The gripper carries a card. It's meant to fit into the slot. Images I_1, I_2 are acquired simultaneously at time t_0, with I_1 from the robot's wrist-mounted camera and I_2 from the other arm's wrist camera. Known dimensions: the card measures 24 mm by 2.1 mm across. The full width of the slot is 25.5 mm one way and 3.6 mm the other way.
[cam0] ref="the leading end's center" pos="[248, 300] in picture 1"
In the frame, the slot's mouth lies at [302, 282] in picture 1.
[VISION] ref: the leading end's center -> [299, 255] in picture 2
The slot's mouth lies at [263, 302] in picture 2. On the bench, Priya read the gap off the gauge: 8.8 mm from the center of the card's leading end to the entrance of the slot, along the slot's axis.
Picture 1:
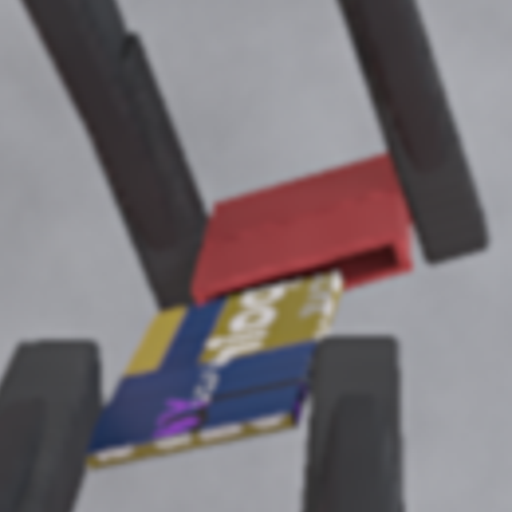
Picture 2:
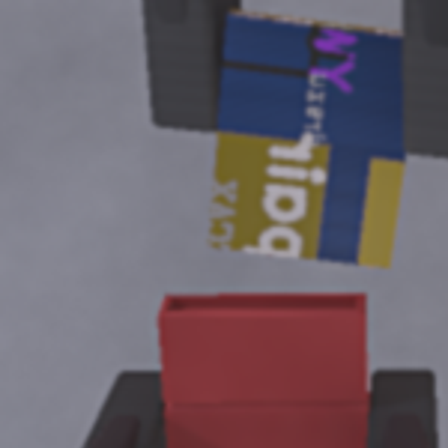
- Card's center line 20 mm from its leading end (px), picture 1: [212, 384]
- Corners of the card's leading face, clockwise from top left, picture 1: [155, 313], [338, 272], [343, 288], [160, 328]
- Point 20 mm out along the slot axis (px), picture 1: [294, 353]
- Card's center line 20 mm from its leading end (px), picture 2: [315, 114]
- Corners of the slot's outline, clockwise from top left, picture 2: [171, 296], [357, 295], [356, 308], [167, 309]
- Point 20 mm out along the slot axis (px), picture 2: [256, 167]
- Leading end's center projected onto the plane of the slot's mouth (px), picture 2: [302, 314]
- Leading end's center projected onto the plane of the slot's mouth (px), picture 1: [253, 271]
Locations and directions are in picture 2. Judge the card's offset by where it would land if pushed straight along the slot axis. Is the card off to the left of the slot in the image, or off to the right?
It's off to the right.
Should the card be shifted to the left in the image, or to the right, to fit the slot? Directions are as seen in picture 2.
It should be shifted to the left.
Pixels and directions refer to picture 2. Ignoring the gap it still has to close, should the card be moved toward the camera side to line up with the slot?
No
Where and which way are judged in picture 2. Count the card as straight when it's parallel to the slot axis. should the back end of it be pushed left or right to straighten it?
left
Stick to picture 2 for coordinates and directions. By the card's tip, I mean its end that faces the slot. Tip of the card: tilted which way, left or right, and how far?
8° to the left
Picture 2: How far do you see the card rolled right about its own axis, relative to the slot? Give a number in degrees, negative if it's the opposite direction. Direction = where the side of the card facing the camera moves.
0
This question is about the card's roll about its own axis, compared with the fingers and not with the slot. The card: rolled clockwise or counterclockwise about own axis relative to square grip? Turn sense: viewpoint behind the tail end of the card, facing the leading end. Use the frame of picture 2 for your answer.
Counterclockwise
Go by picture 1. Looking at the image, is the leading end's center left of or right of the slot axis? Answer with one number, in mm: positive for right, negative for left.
-6
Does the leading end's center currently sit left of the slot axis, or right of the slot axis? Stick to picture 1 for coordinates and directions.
Left
